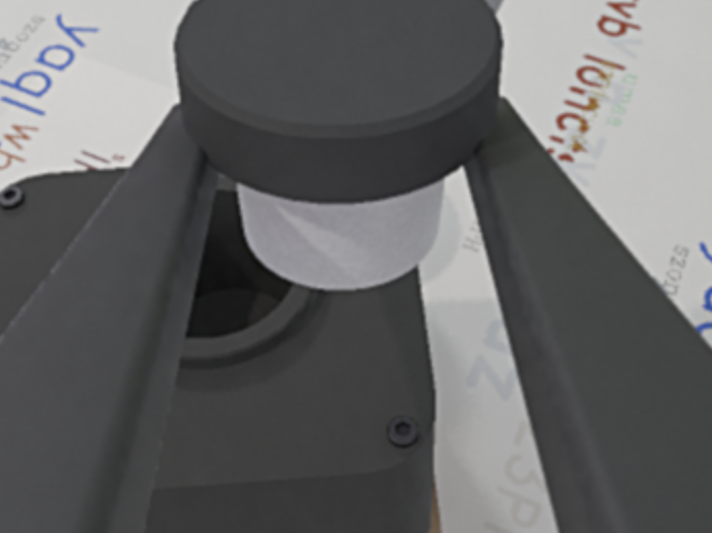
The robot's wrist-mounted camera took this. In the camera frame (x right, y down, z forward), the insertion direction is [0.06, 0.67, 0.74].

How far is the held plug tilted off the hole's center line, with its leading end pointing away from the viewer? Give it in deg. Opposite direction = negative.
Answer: -9
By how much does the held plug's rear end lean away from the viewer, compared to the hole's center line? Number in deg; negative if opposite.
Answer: 9
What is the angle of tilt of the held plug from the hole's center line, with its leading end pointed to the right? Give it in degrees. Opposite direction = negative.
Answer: -3
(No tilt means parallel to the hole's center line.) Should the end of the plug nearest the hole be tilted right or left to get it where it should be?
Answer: right
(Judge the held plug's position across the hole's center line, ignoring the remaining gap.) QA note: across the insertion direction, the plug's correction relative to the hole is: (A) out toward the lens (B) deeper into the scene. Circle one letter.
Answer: B
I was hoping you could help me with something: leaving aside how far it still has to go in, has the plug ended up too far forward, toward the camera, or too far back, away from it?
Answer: forward
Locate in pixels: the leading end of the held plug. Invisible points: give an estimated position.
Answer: (341,218)
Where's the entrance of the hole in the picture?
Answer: (208,260)
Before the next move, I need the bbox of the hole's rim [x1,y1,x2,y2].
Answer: [118, 189, 298, 339]
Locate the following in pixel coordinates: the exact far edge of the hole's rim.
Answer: (202,190)
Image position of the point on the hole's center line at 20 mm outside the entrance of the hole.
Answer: (191,180)
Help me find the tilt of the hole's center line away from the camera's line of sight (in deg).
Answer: 36
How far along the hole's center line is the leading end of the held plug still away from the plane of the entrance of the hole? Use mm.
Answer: 25.7 mm
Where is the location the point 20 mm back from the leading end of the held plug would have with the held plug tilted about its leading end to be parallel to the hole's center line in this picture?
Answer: (335,117)
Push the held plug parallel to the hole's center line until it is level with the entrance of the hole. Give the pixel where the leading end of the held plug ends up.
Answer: (348,322)
